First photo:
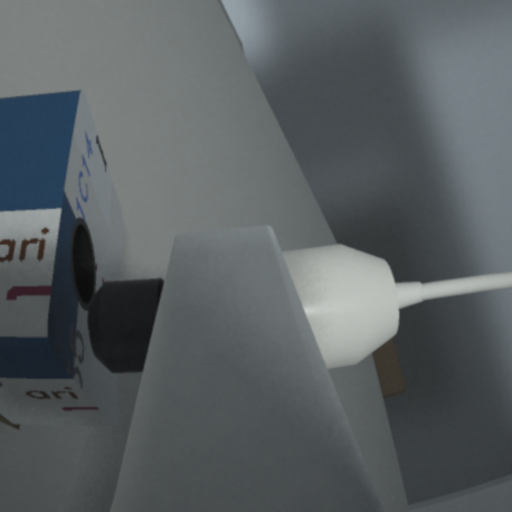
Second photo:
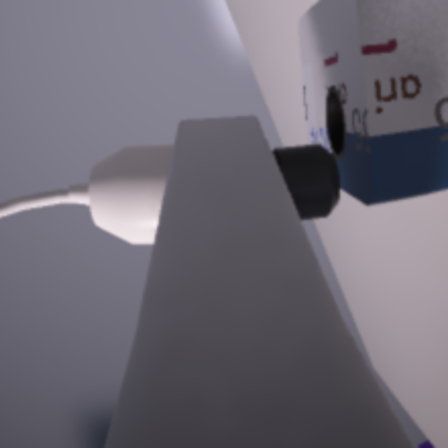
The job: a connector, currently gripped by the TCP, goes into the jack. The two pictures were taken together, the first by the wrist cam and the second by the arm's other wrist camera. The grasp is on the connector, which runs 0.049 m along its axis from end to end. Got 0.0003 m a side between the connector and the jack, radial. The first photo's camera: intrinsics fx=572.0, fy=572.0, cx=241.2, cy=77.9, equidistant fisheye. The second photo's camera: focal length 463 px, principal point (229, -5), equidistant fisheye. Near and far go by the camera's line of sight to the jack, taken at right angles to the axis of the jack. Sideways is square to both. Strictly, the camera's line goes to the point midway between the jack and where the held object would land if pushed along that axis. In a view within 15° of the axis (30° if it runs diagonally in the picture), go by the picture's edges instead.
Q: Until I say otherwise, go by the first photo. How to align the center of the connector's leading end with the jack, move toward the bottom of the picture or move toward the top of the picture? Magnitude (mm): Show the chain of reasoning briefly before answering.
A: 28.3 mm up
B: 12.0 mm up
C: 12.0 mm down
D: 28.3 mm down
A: Tip at (96, 327), jack at (83, 264)
Gap along the axis ≈ 6.4 mm
Pushed straight in, it lands at (60, 328)
Its miss has a component of 63.6 px toward the bottom of the picture
Scale that way ≈ 5.28 px/mm
Offset = 63.6 / 5.28 = 12.0 mm
=> B

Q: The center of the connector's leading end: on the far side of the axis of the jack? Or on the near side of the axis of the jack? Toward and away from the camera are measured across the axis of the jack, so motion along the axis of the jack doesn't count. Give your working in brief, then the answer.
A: The first photo: tip at (96, 327), jack at (83, 264)
The second photo: tip at (333, 179), jack at (335, 123)
Let g be the gap along the axis, d the offset away from the first photo's camera, and s the offset downward in the first photo
s ≈ 12.0 mm
In the first photo it looks 1.2 mm out along the axis: 0.97 g + 0.26 d - 0.01 s = 1.2
In the second photo it looks 11.7 mm across the axis (down is positive): -0.9 d - 0.43 s = 11.7
Solving: g = 6.4 mm, d = -18.7 mm
=> near side

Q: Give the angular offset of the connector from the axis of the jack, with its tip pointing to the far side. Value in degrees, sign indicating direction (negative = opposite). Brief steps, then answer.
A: If it were straight, the connector would be seen about 76° from end-on
It's seen about 76° from end-on
Its tail end leans 76 - 76 = 0°
=> 0
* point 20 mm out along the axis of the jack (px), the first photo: (181, 257)
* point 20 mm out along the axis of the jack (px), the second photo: (256, 131)
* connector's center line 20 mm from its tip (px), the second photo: (237, 189)
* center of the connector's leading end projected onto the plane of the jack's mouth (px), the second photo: (362, 174)
